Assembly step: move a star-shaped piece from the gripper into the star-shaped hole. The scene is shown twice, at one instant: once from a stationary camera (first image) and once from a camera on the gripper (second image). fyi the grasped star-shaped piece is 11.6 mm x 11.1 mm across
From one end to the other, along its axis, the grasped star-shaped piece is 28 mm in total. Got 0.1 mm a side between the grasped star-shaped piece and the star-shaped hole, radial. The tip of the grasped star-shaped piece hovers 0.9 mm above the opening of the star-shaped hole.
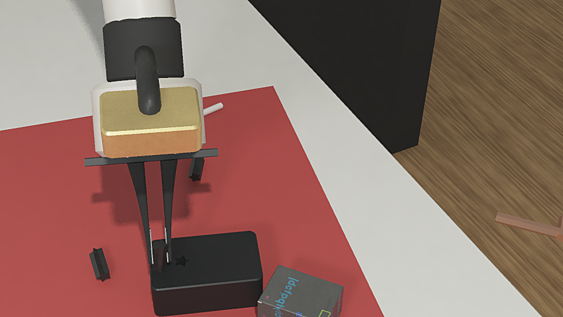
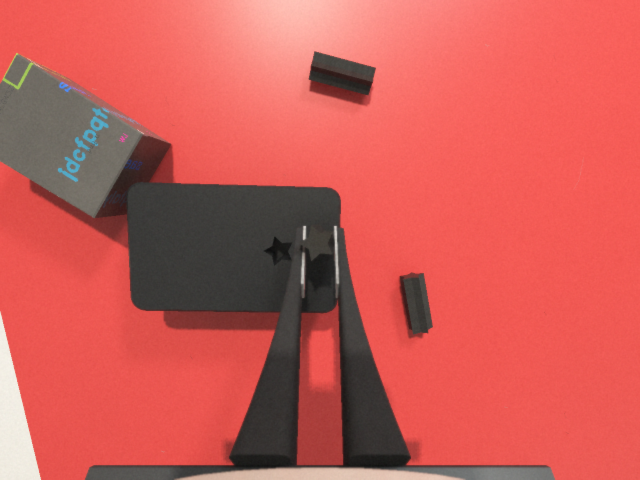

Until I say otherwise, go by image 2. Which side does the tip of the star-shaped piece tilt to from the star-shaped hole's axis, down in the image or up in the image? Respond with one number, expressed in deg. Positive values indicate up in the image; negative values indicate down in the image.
-4
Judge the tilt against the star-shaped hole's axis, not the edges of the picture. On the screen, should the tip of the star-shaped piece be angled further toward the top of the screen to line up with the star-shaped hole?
Yes
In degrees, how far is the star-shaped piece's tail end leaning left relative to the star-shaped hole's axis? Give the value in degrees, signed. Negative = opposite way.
7
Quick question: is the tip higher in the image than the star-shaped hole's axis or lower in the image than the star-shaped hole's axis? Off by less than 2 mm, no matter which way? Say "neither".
Higher
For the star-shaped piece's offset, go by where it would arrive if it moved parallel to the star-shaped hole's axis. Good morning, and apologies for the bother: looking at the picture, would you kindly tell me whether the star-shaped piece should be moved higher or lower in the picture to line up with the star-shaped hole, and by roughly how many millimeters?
Lower, by 5 mm
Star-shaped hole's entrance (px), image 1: (181, 261)
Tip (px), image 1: (158, 268)
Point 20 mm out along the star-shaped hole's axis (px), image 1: (180, 243)
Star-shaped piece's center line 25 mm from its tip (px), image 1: (160, 247)
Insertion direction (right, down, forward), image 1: [-0.02, 0.75, 0.66]
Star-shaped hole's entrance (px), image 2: (279, 251)
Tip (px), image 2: (323, 238)
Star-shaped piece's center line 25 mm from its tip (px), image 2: (317, 242)
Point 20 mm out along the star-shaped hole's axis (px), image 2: (274, 260)
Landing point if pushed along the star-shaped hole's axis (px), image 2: (323, 238)
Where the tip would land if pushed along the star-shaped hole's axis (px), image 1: (158, 268)
